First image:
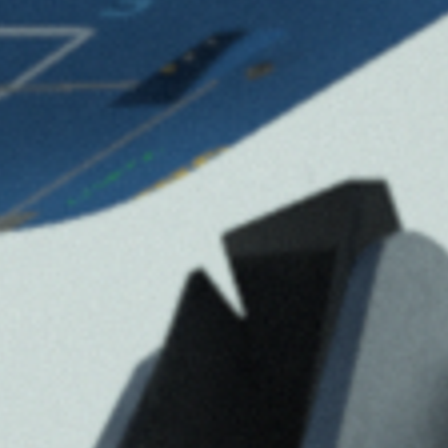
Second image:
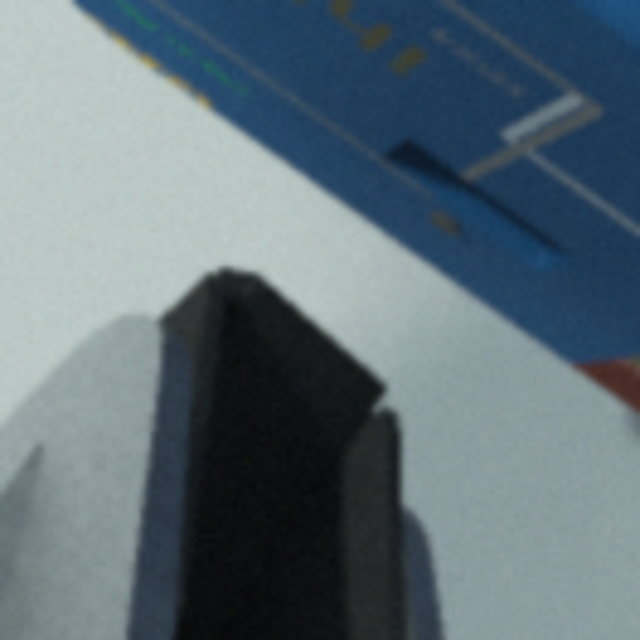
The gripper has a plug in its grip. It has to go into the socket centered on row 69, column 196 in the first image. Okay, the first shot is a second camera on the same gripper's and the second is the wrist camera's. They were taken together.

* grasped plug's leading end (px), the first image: (303, 204)
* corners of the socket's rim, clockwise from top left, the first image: (100, 108), (219, 30), (290, 30), (175, 104)
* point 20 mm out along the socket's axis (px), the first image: (298, 364)
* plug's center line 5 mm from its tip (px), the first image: (325, 273)
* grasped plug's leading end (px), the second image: (305, 324)
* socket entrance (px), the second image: (477, 207)
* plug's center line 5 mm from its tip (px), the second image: (253, 395)
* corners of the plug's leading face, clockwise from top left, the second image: (219, 262), (257, 270), (394, 388), (349, 374)
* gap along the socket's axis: 9.1 mm
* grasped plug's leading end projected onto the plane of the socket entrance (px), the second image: (387, 196)
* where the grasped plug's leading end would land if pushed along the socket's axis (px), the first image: (261, 87)
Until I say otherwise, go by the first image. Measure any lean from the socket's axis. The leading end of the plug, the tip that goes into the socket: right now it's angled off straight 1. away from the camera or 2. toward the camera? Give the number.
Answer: 2
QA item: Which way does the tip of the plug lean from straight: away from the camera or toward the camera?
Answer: The tip leans 2° toward the camera.
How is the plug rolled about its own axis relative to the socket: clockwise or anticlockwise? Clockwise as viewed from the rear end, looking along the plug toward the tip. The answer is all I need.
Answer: clockwise
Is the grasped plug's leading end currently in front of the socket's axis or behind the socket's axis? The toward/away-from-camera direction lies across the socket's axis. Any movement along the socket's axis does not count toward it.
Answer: behind
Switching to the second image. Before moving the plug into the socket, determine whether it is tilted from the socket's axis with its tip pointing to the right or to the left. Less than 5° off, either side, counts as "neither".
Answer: neither
